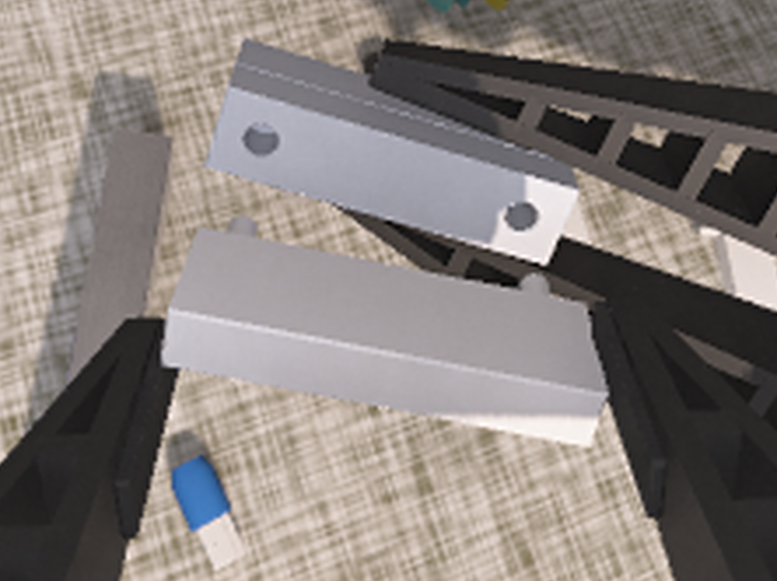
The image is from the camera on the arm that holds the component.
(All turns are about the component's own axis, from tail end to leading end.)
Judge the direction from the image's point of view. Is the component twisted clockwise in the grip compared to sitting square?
Yes
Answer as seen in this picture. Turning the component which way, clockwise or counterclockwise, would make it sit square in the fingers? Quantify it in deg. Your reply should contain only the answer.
Counterclockwise, 14°
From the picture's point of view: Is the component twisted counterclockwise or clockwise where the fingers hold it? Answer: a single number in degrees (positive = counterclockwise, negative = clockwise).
-14
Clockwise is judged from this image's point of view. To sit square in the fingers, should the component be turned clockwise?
No
